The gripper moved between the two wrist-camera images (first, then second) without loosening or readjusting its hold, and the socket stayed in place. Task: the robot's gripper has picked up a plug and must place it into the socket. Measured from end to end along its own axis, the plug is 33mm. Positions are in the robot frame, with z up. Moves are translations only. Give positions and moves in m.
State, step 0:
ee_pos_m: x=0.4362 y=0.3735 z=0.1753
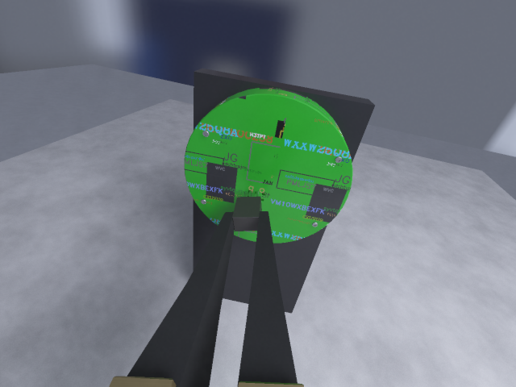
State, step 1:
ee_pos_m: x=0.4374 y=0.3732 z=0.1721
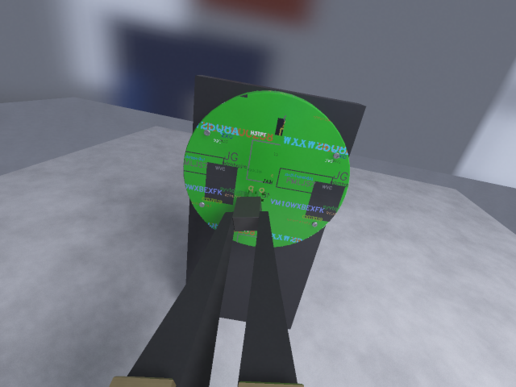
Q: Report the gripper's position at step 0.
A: x=0.4362 y=0.3735 z=0.1753
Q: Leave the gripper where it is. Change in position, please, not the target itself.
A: x=0.0000 y=0.0000 z=0.0000
